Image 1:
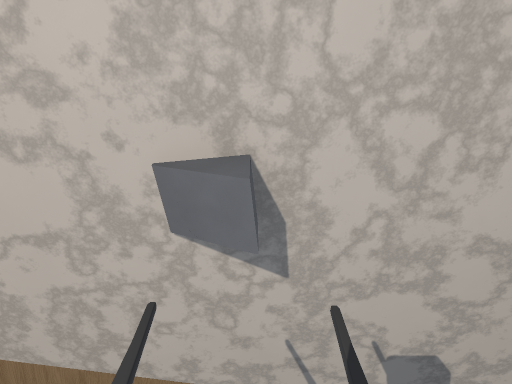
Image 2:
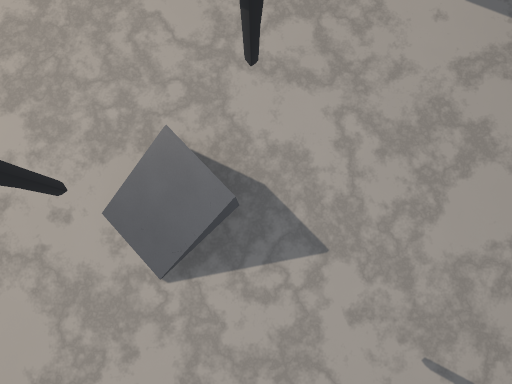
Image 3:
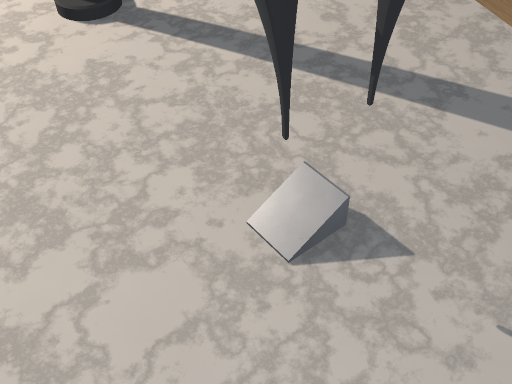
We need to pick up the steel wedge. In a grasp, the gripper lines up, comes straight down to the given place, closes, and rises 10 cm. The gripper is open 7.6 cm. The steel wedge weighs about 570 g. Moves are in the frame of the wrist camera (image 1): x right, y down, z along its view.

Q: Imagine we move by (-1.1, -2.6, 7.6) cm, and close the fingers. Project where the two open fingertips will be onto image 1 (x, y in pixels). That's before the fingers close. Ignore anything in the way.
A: (176, 225) and (288, 228)

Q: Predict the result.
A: It slips out of the fingers as they lift.
